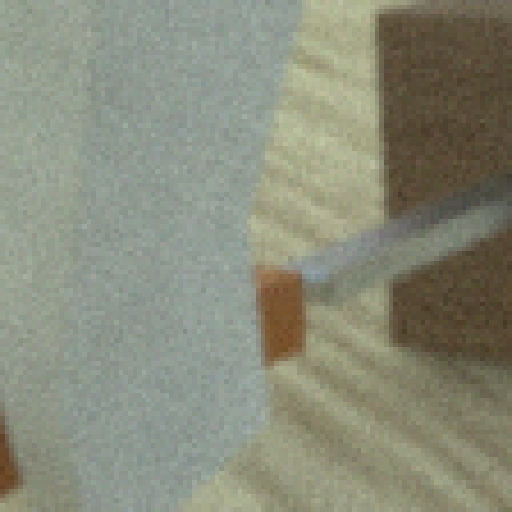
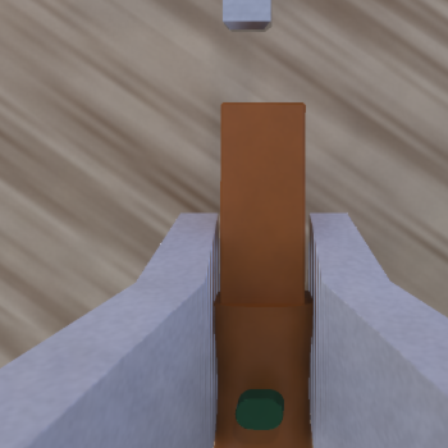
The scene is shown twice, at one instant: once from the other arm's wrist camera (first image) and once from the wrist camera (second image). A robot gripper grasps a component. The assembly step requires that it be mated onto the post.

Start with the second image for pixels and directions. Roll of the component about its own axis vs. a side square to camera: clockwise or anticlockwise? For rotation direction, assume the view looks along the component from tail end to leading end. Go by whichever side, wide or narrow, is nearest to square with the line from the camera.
Anticlockwise

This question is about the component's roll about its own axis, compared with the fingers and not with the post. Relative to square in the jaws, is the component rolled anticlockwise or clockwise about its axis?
Anticlockwise

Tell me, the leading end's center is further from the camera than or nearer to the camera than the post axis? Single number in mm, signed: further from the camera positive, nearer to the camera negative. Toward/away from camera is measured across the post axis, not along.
-1.4

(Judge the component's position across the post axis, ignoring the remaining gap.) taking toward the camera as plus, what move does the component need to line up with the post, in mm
-1.4 mm

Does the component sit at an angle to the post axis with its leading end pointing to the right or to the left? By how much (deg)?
0.0°
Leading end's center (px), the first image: (262, 303)
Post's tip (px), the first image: (302, 288)
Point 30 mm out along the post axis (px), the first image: (93, 380)
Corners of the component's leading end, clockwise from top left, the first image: (217, 258), (305, 270), (309, 350), (222, 335)
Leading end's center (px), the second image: (264, 104)
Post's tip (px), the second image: (247, 30)
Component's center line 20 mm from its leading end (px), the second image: (264, 270)
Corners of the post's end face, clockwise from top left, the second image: (230, 29), (264, 29), (264, 32), (231, 32)
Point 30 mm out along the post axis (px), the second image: (246, 276)
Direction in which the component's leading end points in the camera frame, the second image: [0.00, -1.00, -0.01]
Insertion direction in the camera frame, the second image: [0.00, -1.00, -0.01]
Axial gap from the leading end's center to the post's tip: 9.1 mm
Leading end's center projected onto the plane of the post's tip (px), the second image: (265, 28)
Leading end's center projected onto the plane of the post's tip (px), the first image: (321, 278)
